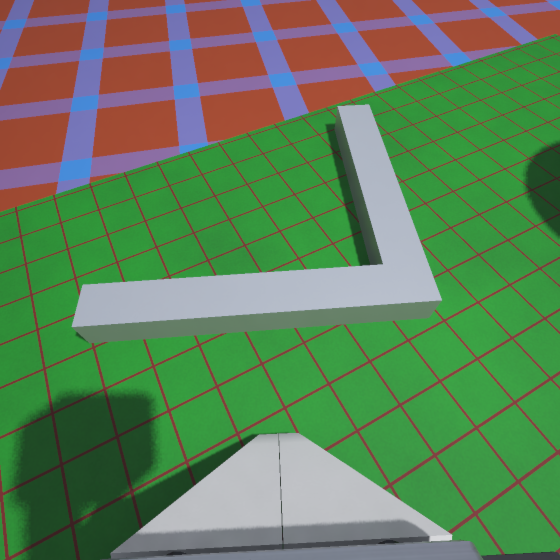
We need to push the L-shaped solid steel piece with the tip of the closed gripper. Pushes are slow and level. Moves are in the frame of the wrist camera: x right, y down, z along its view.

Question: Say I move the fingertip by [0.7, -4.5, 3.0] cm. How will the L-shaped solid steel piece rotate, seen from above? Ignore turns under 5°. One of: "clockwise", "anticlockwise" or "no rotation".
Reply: no rotation
